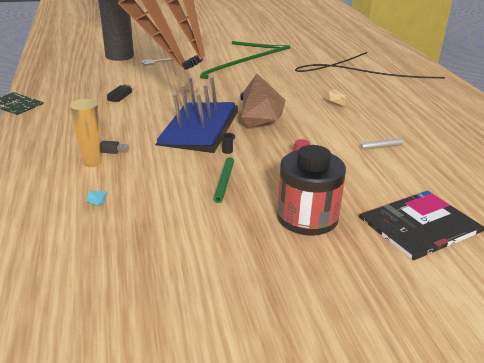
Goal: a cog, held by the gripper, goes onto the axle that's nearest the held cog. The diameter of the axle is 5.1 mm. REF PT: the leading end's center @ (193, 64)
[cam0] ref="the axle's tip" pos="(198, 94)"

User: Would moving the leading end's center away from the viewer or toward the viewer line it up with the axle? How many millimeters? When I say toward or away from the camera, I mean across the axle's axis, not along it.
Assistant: Can't tell exactly from this view: probably between 3.0 mm toward and 12.0 mm away. I'd look again from closer, or from another side.

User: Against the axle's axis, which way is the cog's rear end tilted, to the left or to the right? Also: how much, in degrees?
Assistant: 20° left

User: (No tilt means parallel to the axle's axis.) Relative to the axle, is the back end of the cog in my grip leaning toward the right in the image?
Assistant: No
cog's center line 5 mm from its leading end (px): (191, 60)
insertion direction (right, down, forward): [0.10, 0.86, 0.50]
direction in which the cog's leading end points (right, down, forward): [0.45, 0.81, 0.38]
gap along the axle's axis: 37.8 mm
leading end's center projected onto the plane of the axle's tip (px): (198, 94)
